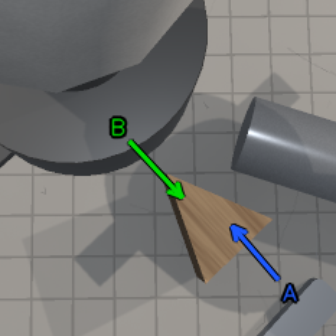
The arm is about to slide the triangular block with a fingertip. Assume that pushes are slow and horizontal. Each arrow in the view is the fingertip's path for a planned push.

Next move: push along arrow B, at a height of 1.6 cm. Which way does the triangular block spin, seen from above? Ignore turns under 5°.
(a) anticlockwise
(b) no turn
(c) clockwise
b
